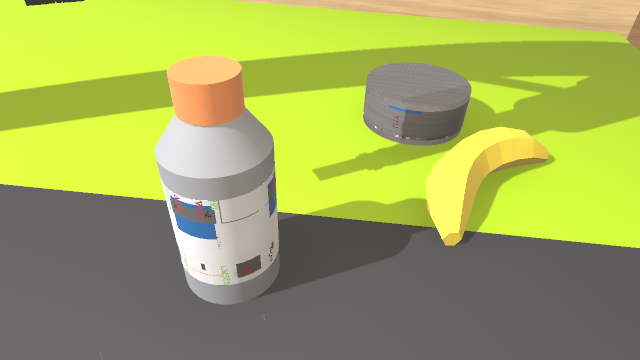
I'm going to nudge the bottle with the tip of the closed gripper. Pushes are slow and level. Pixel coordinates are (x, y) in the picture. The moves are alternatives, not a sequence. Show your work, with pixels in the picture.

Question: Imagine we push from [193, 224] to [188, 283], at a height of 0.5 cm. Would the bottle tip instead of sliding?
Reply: Center of mass: [223, 198]
The push is 0.5 cm up, and the edge of the base is 2.5 cm past the center of mass.
Tipping takes table friction over about 5.0, and most tables have less.
Answer: No

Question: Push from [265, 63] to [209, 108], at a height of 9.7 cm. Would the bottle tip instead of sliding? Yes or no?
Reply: Center of mass: [223, 198]
The push is 9.7 cm up, and the edge of the base is 2.5 cm past the center of mass.
Tipping takes table friction over about 0.3, and most tables have more.
Answer: Yes

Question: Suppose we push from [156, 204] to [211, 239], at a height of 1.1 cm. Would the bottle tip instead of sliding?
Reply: Center of mass: [223, 198]
The push is 1.1 cm up, and the edge of the base is 2.5 cm past the center of mass.
Tipping takes table friction over about 2.3, and most tables have less.
Answer: No
